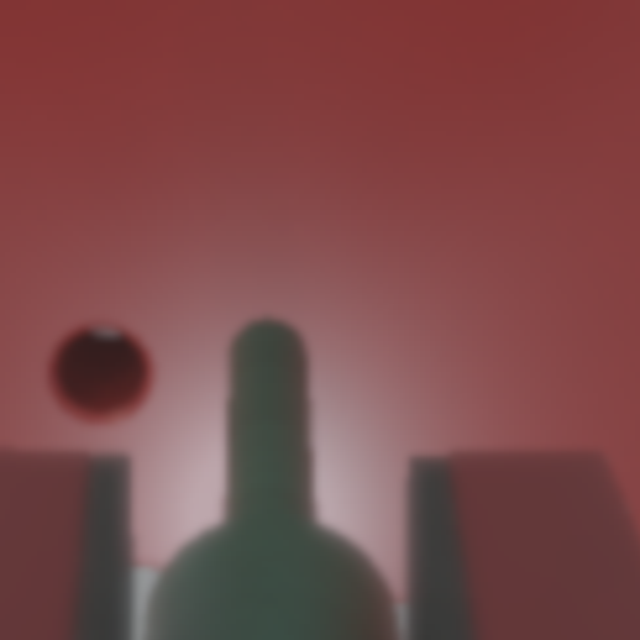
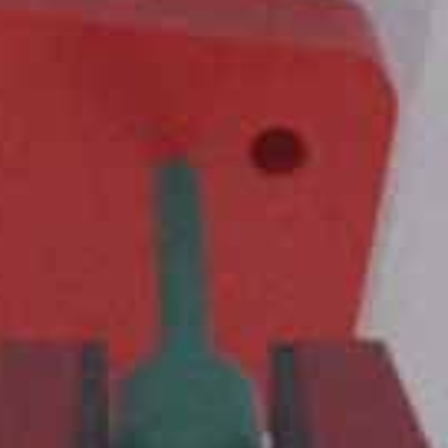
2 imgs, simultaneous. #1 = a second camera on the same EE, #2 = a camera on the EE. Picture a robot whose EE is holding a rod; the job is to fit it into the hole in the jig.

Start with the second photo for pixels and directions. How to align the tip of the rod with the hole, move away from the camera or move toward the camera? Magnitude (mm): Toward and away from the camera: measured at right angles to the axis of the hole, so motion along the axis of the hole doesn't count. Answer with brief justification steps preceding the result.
The second photo: tip at x=176, y=177, hole at x=276, y=154
The first photo: tip at x=268, y=357, hole at x=100, y=374
Let g be the gap along the axis, d the offset away from the second photo's camera, and s the offset to the right in the second photo
s ≈ -10.2 mm
In the second photo it looks 1.0 mm out along the axis: 0.45 g + 0.89 d + 0.06 s = 1.0
In the first photo it looks -2.1 mm out along the axis: 0.36 g - 0.91 d + 0.18 s = -2.1
Solving: g = 1.7 mm, d = 1.0 mm
Final answer: Toward, 1.0 mm

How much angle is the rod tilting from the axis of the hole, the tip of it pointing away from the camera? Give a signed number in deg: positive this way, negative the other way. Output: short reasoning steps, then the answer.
If it were straight, the rod would be seen about 27° from end-on
It's seen about 29° from end-on
Its rear end leans 29 - 27 = 2° away from the camera, so its tip points toward the camera
Final answer: -2

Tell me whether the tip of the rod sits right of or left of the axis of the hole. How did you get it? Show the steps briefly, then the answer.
Tip at x=176, y=177, hole at x=276, y=154
Gap along the axis ≈ 1.7 mm
Pushed straight in, it lands at x=176, y=169
Its miss has a component of 101.3 px left
Scale that way ≈ 9.97 px/mm
Offset = 101.3 / 9.97 = 10.2 mm
Final answer: Left

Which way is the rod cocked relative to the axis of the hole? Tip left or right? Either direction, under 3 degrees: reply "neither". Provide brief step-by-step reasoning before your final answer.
Tip at x=176, y=177
30 mm back along its center line: x=183, y=350
If it were straight, that would be at x=179, y=343
The difference has a component of 2.7 px right
At about 11.95 px/mm, that's 2.7 / 11.95 = 0.2 mm
Its rear end leans asin(0.2 / 30) = 0° that way
Final answer: neither

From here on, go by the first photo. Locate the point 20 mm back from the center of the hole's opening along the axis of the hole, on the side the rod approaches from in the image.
x=85, y=511

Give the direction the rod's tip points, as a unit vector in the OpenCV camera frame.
[0.06, -0.13, 0.99]

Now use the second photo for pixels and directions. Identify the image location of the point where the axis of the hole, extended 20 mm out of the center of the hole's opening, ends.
x=291, y=255

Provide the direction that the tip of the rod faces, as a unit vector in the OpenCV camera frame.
[0.03, -0.34, 0.94]

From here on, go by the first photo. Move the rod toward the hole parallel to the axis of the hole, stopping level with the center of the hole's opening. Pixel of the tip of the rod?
x=267, y=347
